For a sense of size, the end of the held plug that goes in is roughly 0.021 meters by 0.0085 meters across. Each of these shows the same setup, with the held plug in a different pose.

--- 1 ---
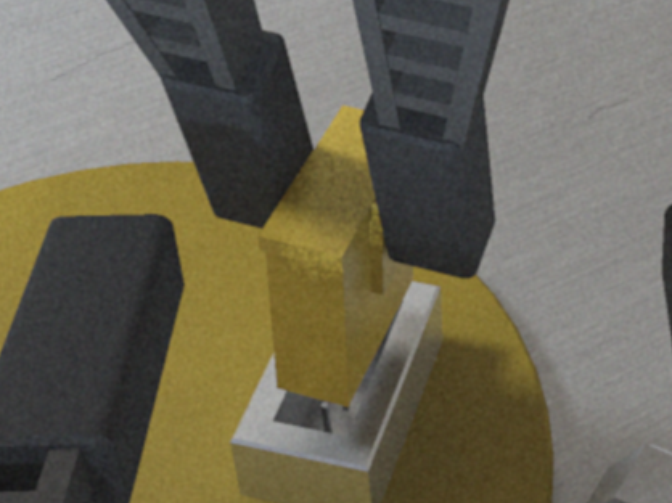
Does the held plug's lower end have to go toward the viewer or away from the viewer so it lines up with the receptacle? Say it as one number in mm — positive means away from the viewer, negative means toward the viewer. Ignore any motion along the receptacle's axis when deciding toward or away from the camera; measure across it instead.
2
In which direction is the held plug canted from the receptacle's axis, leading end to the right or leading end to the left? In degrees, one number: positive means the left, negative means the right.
3
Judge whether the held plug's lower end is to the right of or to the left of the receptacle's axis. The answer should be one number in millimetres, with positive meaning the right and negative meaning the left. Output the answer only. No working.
1
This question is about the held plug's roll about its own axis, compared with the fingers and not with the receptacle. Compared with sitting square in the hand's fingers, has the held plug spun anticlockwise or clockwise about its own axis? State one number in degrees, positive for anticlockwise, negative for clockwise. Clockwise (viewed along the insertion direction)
0
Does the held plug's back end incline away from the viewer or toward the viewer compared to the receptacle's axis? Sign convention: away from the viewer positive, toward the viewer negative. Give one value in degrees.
2
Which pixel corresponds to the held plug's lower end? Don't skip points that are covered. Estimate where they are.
(348, 333)
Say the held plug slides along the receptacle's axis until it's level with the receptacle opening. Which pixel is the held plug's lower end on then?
(352, 373)

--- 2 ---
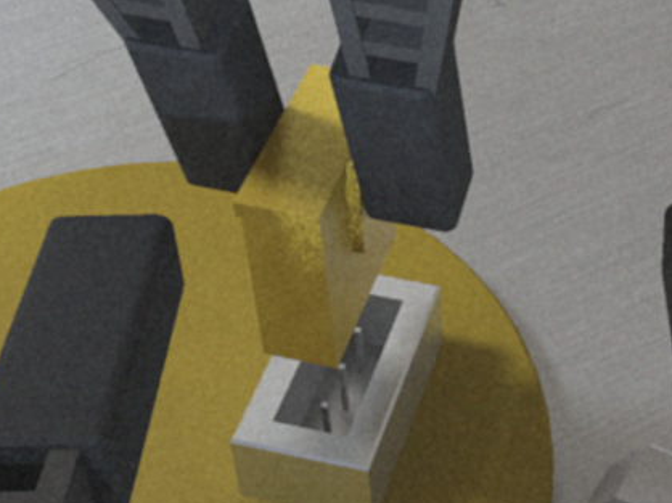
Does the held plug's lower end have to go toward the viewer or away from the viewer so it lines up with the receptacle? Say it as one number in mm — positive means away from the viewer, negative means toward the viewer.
0
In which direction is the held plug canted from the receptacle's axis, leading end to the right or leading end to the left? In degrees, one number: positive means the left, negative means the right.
0
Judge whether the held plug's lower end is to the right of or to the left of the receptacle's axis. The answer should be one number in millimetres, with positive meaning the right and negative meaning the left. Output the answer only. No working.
0
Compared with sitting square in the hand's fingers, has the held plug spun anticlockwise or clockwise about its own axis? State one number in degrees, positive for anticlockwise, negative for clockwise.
0
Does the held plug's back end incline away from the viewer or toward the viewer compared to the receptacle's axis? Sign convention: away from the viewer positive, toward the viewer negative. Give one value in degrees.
0
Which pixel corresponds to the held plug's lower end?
(332, 293)
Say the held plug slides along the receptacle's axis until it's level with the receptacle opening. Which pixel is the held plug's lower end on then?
(339, 360)

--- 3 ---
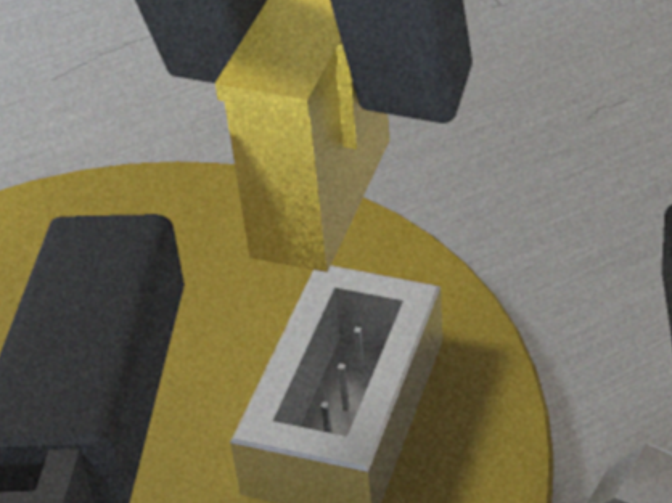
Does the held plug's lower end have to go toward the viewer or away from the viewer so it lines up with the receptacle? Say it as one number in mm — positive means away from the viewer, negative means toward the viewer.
0
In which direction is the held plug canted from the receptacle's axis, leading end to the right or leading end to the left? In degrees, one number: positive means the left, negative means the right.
0
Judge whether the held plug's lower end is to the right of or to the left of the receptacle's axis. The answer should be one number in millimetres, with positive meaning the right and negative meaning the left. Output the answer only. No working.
0
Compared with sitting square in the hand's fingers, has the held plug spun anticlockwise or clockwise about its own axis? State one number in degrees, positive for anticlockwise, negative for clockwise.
0
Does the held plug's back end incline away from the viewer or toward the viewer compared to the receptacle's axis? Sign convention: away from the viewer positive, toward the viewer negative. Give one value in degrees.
0
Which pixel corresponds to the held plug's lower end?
(323, 198)
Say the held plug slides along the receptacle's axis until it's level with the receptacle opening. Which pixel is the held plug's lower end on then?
(340, 358)

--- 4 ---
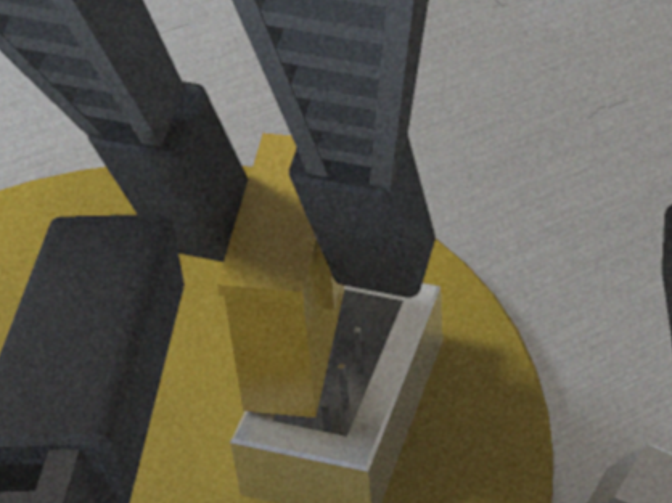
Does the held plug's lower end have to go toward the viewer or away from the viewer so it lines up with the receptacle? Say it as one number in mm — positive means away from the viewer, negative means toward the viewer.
-3
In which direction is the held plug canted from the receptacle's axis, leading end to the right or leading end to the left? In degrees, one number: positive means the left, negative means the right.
1
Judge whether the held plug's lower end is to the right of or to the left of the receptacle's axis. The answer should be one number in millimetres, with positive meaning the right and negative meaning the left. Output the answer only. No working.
-5
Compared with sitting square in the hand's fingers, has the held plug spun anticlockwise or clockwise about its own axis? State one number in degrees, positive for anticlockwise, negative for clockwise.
9
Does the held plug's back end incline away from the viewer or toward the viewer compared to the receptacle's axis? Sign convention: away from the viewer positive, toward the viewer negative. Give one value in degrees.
-4
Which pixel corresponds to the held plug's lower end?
(297, 343)
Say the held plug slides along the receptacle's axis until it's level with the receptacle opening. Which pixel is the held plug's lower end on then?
(297, 347)

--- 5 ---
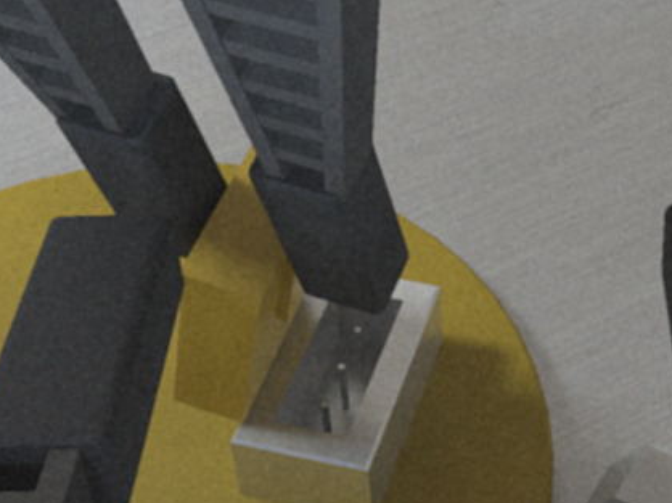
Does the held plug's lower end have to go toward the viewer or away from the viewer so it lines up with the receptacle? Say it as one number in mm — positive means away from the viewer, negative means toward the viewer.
-4
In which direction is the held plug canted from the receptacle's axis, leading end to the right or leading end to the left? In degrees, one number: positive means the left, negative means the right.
10
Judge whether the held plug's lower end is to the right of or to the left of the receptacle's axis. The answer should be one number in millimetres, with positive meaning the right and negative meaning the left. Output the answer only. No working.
-11
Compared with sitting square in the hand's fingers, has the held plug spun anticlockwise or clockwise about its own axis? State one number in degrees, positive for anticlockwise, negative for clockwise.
7
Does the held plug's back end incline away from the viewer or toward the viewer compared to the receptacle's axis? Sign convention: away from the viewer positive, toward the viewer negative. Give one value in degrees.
-6
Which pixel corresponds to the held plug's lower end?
(242, 344)
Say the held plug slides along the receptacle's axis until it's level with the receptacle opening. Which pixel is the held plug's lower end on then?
(243, 350)

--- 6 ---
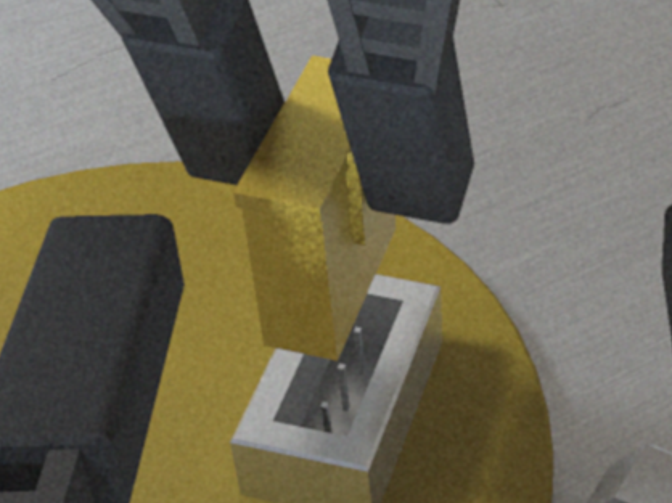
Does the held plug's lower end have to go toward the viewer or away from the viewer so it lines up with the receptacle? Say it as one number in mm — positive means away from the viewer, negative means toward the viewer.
0
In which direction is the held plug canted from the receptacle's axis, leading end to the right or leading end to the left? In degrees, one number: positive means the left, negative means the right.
0
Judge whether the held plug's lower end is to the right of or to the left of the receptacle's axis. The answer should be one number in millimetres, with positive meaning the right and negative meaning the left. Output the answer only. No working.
0
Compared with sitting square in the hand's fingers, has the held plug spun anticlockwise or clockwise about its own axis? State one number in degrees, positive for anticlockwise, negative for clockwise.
0
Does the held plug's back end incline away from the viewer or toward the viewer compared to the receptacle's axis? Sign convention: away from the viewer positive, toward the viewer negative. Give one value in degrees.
0
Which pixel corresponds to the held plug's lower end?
(332, 286)
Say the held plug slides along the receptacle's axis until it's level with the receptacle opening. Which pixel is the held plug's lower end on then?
(340, 359)
